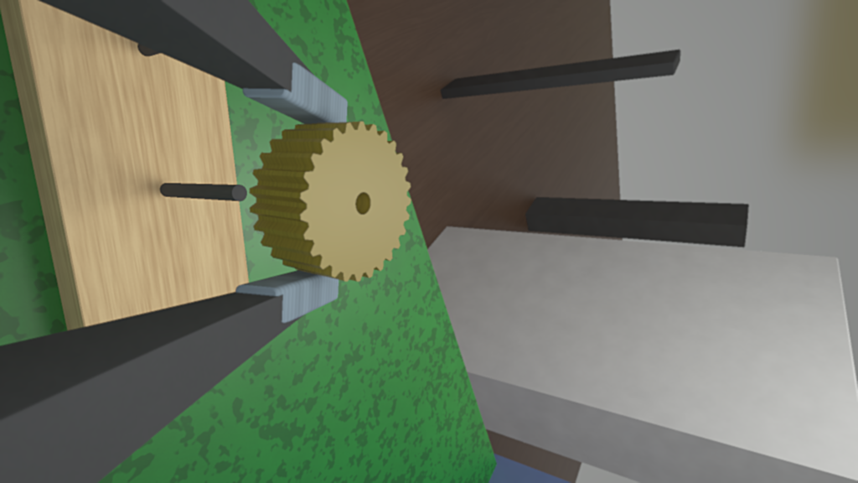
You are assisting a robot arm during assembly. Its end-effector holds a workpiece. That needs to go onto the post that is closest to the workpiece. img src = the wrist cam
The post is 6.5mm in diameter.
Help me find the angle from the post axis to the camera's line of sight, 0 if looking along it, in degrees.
33.6°
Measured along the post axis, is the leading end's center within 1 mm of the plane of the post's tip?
no
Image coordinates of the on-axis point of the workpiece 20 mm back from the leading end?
[358, 202]
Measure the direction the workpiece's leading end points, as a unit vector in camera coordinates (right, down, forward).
[-0.82, -0.12, 0.56]
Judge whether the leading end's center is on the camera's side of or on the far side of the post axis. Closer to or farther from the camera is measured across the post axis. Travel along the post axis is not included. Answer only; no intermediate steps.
camera's side
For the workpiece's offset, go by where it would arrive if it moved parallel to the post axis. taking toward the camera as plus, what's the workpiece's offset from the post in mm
+2 mm
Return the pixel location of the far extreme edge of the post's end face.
[247, 193]
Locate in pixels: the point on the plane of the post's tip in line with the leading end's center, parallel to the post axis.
[234, 194]
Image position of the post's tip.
[239, 193]
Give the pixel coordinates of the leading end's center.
[313, 198]
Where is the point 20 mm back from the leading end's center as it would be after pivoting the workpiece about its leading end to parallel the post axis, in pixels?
[358, 200]
